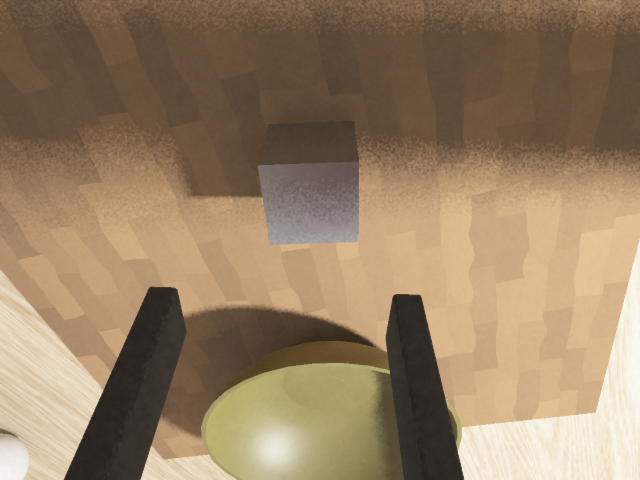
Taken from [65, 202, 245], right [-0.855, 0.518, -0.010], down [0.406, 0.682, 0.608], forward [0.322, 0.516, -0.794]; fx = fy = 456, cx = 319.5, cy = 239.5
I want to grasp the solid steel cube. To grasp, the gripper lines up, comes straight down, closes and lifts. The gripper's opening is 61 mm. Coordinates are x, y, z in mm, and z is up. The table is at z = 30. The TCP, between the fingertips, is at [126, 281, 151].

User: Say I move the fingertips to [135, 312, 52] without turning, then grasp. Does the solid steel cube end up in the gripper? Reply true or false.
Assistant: true

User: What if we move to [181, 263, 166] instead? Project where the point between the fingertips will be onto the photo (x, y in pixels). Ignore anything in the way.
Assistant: [88, 380]

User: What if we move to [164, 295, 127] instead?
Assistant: [227, 324]

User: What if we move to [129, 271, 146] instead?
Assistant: [260, 285]

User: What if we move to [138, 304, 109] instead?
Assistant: [299, 281]
